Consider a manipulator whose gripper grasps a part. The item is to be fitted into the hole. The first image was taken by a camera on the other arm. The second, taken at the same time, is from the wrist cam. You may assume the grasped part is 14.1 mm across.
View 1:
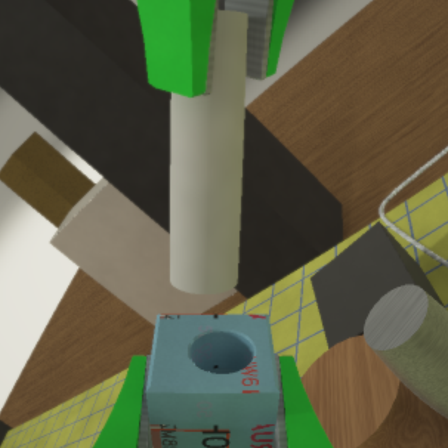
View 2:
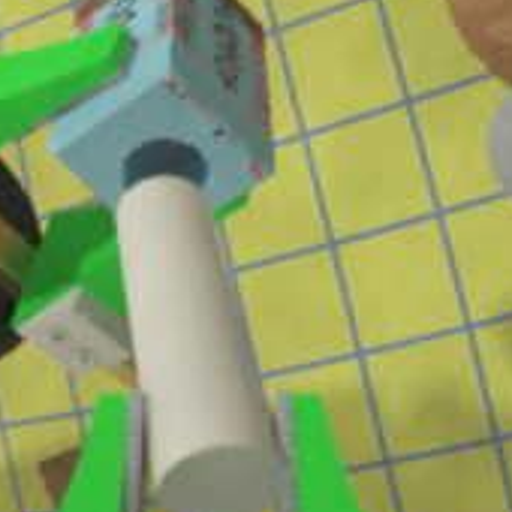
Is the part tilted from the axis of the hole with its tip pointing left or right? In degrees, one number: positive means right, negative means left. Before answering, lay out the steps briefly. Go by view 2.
Tip at [163, 215]
50 mm back along its center line: [215, 465]
If it were straight, that would be at [149, 492]
The difference has a component of 64.2 px right
At about 8.88 px/mm, that's 64.2 / 8.88 = 7.2 mm
Its tail end leans asin(7.2 / 50) = 8° that way, so its tip points left
So: -8

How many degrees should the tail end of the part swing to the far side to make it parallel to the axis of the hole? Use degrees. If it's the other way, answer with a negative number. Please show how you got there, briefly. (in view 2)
If it were straight, the part would be seen about 40° from end-on
It's seen about 35° from end-on
Its tail end leans 40 - 35 = 5° to the near side, so its tip points to the far side
So: +5

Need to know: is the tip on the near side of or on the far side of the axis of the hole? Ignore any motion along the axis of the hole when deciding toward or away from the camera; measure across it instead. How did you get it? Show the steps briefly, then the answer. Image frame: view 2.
View 2: tip at [163, 215], hole at [165, 175]
View 1: tip at [203, 280], hole at [222, 350]
Let g be the gap along the axis, d the offset away from view 2's camera, and s the offset to the right in view 2
s ≈ -0.1 mm
In view 2 it looks 6.0 mm out along the axis: 0.61 g + 0.79 d = 6.0
In view 1 it looks 14.6 mm out along the axis: 0.75 g - 0.44 d + 0.5 s = 14.6
Solving: g = 16.5 mm, d = -5.2 mm
So: near side
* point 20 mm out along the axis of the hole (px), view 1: [222, 275]
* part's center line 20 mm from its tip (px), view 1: [205, 186]
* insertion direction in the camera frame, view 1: [0.00, 0.90, 0.44]
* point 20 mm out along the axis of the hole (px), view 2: [161, 256]
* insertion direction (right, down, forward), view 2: [0.00, -0.53, 0.85]
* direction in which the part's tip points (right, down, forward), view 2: [-0.16, -0.45, 0.88]
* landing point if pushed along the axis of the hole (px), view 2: [166, 150]
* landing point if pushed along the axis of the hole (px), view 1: [204, 340]
